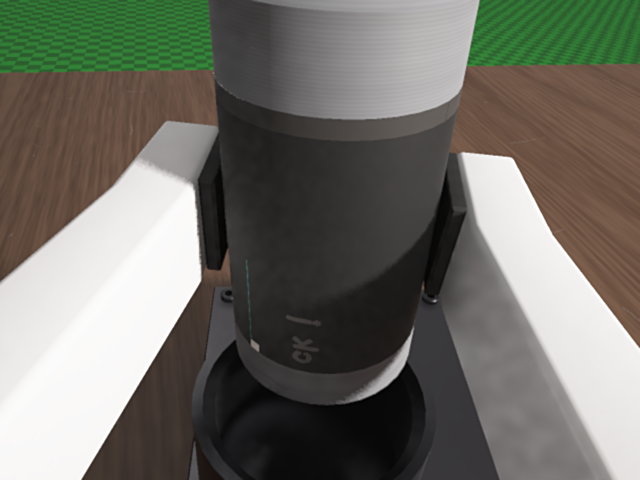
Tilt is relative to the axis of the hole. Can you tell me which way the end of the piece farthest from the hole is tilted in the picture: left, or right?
Left
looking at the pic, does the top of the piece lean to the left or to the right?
left
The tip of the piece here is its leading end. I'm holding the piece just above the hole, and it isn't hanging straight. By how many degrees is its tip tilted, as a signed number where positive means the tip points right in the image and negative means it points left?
2°
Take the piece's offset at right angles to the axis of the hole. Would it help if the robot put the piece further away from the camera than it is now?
No
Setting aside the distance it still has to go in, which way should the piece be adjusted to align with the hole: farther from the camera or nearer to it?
Nearer
